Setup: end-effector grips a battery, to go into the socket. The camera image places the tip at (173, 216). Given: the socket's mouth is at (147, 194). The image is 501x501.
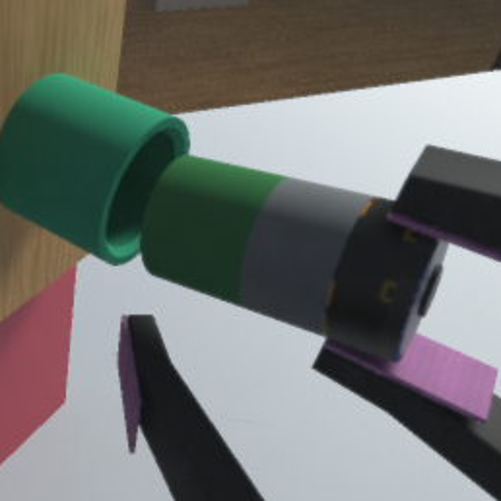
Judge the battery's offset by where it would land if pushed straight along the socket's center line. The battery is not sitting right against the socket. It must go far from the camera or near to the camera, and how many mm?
Far from the camera, by 3 mm.

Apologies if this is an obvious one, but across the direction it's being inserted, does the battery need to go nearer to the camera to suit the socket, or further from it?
further

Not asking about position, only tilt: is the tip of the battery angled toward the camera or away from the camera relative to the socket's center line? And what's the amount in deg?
away, 6 deg

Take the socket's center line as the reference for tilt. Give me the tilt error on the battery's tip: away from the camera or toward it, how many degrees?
Away from the camera, 6°

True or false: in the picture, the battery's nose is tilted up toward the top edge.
False

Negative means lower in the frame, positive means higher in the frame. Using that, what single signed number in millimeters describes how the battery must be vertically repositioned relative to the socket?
+2 mm
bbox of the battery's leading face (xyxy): [139, 154, 204, 275]
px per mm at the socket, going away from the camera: 1.4
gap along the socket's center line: 11 mm
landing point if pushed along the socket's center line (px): (139, 201)
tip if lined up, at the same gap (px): (180, 210)
